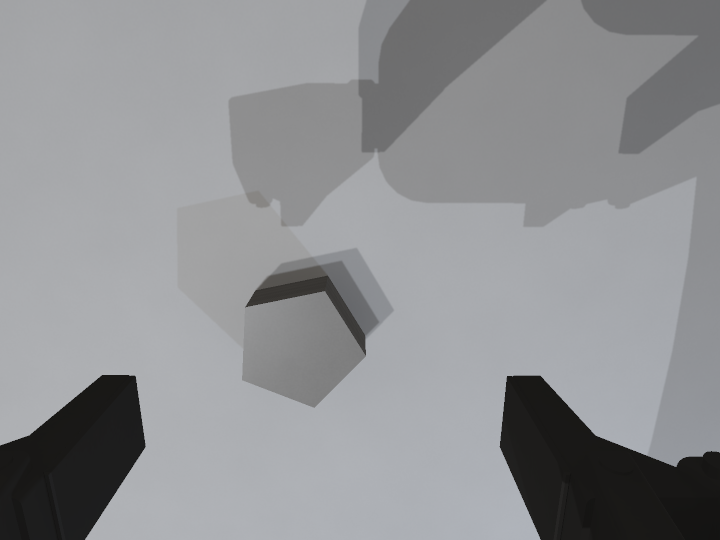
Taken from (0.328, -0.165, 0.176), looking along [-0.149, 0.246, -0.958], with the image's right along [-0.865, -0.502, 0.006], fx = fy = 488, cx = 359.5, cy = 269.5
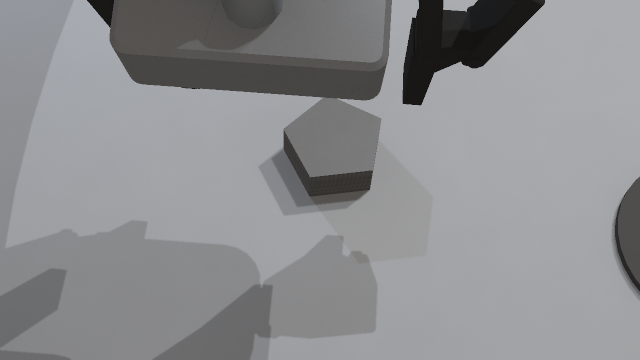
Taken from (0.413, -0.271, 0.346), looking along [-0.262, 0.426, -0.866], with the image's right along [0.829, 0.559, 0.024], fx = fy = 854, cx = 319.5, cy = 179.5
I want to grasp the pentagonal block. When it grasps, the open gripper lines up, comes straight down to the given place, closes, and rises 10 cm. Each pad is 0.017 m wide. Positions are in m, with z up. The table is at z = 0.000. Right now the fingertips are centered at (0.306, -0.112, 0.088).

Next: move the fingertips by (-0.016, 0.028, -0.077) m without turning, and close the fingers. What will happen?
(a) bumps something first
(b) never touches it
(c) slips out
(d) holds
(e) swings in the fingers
d

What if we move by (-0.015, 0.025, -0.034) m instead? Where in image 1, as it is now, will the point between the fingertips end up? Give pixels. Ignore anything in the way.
(333, 432)

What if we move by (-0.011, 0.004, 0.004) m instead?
(360, 462)
